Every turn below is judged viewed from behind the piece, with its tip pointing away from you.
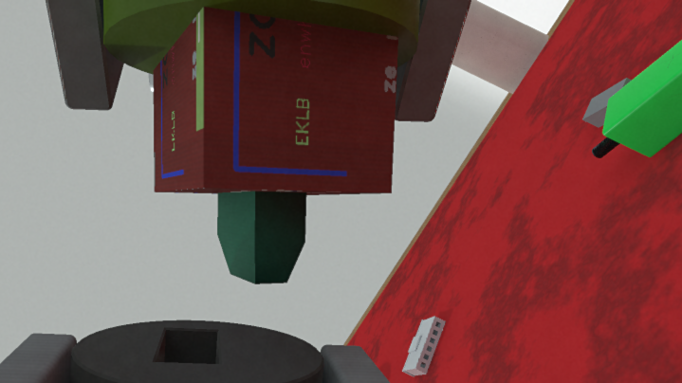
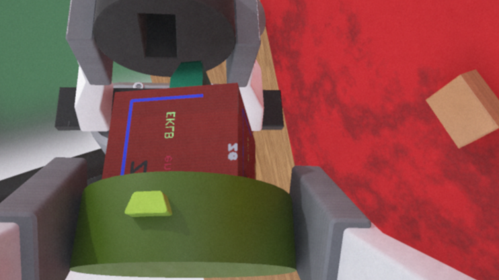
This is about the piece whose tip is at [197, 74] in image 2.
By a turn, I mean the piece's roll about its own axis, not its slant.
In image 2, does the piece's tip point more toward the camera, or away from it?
Away
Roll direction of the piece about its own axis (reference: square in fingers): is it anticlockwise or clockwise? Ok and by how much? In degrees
Anticlockwise, 16 deg
